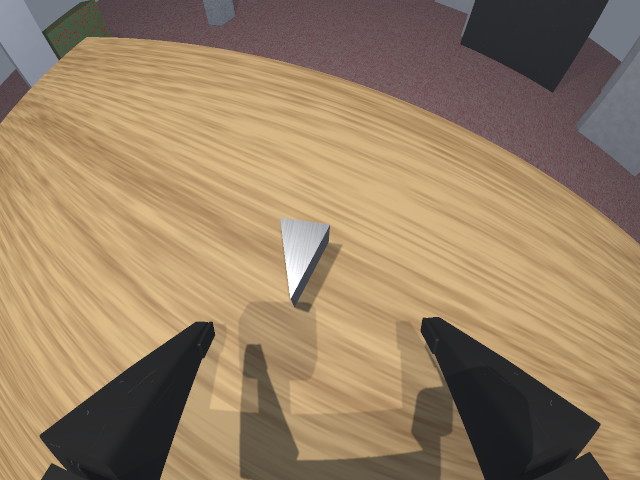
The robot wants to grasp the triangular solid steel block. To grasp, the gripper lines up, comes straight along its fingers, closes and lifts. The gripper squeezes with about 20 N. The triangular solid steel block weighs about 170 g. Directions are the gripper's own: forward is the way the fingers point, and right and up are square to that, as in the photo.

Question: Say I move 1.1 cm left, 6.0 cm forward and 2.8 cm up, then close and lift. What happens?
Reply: It's held firmly, and lifts cleanly.
